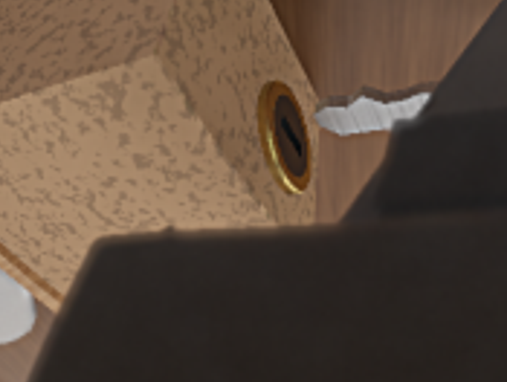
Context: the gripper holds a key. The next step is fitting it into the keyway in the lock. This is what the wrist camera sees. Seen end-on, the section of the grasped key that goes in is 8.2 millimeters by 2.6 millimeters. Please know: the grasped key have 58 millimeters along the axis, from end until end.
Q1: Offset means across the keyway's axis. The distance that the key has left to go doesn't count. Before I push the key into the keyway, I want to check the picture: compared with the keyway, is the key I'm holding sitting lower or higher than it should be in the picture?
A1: higher
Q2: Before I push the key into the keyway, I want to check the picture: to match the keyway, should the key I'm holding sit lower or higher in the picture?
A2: lower
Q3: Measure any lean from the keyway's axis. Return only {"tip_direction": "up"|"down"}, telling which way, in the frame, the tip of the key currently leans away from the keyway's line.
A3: {"tip_direction": "up"}
